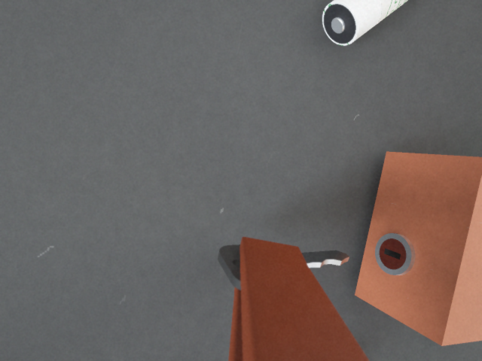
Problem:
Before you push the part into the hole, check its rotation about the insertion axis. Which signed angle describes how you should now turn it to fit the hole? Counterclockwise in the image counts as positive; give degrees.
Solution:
+15°

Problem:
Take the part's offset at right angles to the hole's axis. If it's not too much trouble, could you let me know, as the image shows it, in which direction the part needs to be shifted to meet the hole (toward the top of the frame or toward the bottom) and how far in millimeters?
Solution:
Toward the top of the frame, 2.8 mm

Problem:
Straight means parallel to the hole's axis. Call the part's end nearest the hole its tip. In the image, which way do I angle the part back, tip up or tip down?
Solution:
Tip down

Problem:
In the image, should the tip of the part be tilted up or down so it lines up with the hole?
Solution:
down

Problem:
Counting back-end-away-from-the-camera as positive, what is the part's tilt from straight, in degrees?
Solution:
2 degrees

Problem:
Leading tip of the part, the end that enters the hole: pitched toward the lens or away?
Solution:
Toward the lens
